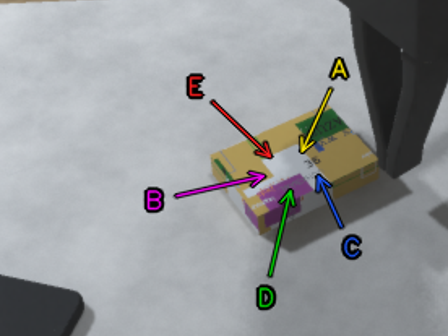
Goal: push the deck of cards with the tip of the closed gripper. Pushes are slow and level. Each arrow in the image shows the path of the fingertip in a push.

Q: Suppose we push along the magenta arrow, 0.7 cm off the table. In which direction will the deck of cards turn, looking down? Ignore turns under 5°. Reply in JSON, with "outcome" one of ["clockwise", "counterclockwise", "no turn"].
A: {"outcome": "no turn"}
